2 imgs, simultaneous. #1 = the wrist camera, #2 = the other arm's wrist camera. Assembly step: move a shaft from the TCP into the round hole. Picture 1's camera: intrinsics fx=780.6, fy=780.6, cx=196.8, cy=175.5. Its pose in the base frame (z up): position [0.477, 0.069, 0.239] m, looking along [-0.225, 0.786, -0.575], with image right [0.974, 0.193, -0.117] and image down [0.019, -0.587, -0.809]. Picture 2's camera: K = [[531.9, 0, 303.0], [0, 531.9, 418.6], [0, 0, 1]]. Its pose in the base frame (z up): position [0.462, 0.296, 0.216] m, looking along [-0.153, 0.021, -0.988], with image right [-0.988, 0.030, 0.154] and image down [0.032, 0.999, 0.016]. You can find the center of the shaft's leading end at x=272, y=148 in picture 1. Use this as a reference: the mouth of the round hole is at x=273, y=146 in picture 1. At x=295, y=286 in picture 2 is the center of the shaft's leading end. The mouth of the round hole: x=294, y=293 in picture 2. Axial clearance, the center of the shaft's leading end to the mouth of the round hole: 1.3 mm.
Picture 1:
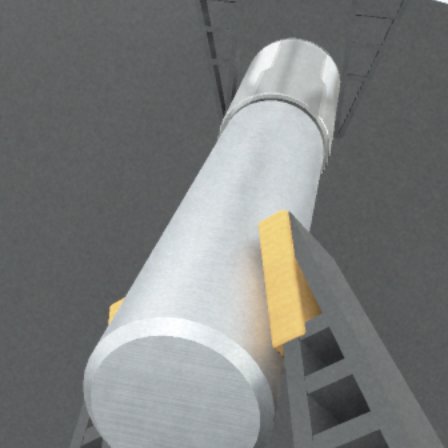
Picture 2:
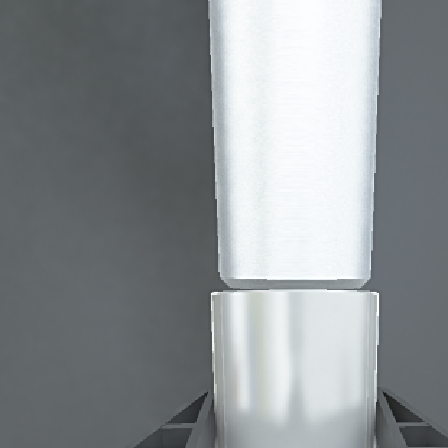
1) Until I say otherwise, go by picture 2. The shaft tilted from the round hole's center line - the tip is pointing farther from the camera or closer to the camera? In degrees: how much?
Farther, 5°
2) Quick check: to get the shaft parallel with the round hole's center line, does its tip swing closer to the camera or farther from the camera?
Closer
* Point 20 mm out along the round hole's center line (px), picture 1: x=264, y=173
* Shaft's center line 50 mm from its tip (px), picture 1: x=248, y=211
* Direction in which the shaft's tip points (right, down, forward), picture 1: [0.21, -0.35, 0.91]
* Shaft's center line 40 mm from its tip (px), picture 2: x=295, y=72
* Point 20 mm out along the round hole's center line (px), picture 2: x=294, y=193
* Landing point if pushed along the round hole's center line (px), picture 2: x=295, y=293
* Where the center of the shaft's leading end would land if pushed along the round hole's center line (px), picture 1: x=272, y=146
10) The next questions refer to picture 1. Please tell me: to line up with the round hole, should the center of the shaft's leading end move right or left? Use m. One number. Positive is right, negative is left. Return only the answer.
0.000
